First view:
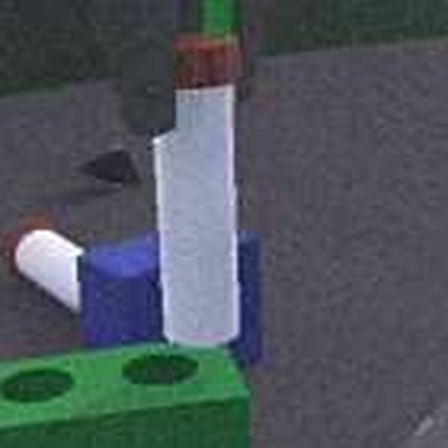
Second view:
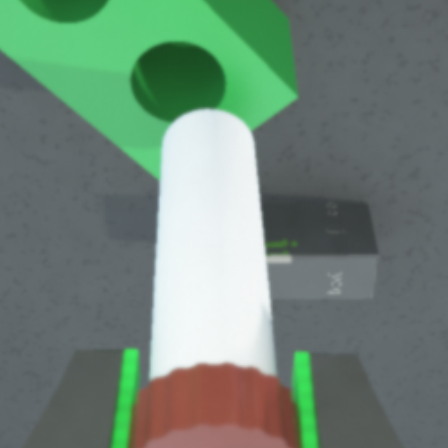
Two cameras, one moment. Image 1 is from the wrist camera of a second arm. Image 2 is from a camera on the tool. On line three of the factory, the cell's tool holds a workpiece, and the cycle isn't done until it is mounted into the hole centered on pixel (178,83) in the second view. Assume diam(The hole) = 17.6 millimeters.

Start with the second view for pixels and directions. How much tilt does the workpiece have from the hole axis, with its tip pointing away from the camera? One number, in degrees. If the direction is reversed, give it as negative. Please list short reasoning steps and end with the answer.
If it were straight, the workpiece would be seen about 36° from end-on
It's seen about 35° from end-on
Its tail end leans 36 - 35 = 1° toward the camera, so its tip points away from the camera
Answer: 1
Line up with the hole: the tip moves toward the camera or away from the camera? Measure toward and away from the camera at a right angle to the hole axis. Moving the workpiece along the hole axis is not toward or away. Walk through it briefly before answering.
The second view: tip at (208,144), hole at (178,83)
The first view: tip at (202,336), hole at (159,369)
Let g be the gap along the axis, d the offset away from the second view's camera, and s the offset to the right in the second view
s ≈ 6.2 mm
In the second view it looks 10.4 mm out along the axis: 0.53 g + 0.85 d - 0.03 s = 10.4
In the first view it looks 6.6 mm out along the axis: 0.91 g - 0.28 d + 0.32 s = 6.6
Solving: g = 7.5 mm, d = 7.8 mm
Answer: toward
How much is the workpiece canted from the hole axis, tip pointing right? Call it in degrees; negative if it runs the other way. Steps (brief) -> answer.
Tip at (208,144)
50 mm back along its center line: (213,363)
If it were straight, that would be at (199,368)
The difference has a component of 12.8 px right
At about 7.56 px/mm, that's 12.8 / 7.56 = 1.7 mm
Its tail end leans asin(1.7 / 50) = 2° that way, so its tip points left
Answer: -2
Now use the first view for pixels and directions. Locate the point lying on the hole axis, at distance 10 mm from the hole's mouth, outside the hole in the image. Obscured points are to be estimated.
(156,328)
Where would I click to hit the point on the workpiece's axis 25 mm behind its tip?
(197,229)
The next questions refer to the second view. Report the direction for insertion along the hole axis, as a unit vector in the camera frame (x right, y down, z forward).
[0.02, -0.64, 0.76]
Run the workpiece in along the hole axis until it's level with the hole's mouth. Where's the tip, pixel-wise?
(209,121)
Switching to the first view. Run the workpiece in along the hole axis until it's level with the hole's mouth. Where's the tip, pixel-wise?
(203,366)
